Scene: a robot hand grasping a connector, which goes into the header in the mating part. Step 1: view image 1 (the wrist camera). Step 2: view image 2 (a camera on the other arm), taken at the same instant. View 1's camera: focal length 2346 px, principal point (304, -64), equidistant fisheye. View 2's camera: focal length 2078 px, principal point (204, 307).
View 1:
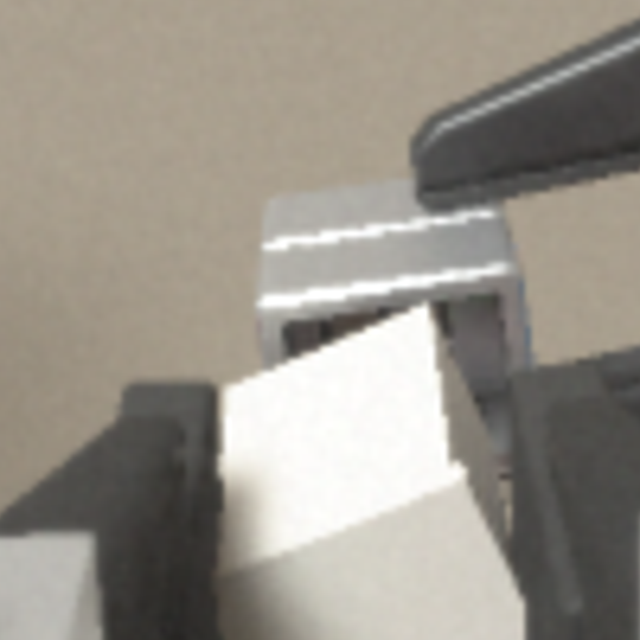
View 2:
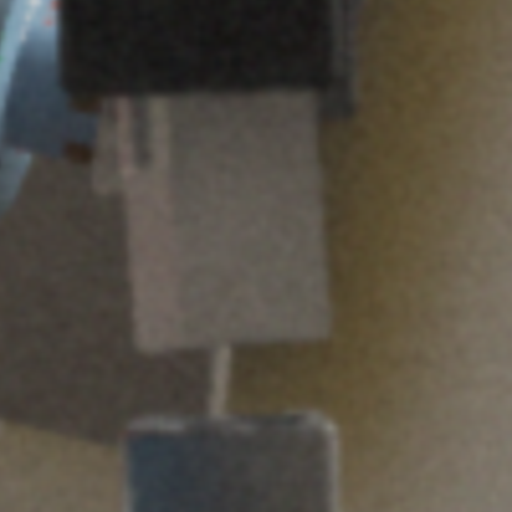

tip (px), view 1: (361, 415)
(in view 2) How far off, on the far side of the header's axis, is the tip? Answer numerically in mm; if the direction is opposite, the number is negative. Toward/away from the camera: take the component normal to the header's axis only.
3
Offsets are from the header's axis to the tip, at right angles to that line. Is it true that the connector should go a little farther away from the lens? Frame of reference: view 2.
No
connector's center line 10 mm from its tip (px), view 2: (220, 209)
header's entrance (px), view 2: (227, 421)
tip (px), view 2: (230, 344)
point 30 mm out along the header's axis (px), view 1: (418, 571)
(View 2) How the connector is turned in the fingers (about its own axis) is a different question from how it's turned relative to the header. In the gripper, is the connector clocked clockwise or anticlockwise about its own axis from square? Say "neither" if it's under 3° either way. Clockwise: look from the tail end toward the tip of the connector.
anticlockwise
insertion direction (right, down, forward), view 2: [0.04, 1.00, -0.01]
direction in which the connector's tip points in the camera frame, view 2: [0.07, 1.00, -0.01]
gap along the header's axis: 6 mm
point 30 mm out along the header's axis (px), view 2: (211, 8)
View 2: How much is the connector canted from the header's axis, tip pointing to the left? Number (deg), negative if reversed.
-2
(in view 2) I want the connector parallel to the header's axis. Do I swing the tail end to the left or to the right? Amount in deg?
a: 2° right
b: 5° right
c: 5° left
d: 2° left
a
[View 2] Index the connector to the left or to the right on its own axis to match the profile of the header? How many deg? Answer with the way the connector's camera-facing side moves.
16° left
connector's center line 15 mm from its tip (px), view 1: (366, 512)
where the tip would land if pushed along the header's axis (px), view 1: (360, 386)
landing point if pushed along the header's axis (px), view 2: (233, 418)
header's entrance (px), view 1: (401, 387)
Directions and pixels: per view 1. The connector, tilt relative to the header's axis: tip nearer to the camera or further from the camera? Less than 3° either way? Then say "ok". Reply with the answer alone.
ok
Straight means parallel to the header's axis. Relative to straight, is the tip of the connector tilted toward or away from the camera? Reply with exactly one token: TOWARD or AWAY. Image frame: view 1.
TOWARD
